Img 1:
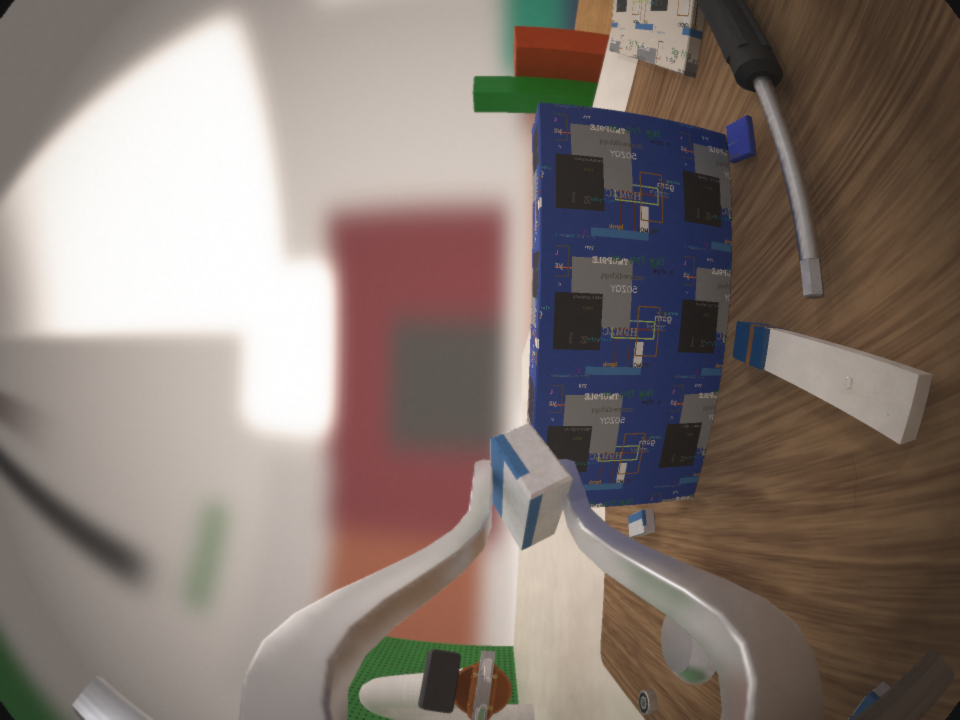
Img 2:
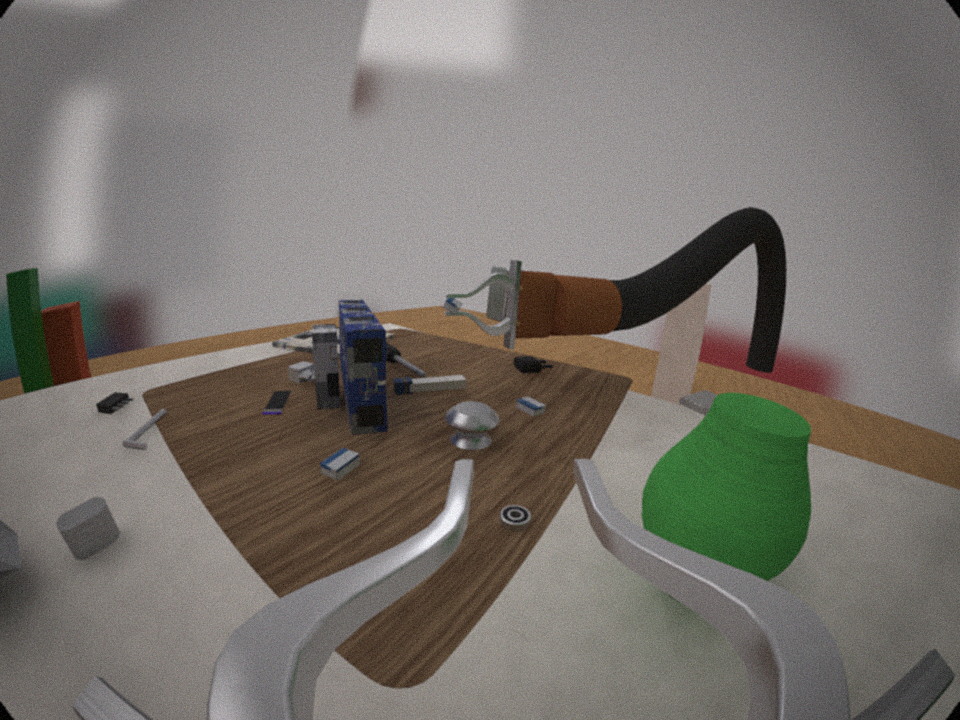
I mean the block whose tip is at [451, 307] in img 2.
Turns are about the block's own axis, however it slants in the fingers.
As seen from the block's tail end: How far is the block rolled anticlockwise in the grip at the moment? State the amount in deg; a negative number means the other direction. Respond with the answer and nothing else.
+28

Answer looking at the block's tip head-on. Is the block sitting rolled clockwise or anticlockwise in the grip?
clockwise

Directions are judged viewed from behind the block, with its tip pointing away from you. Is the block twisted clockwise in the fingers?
no
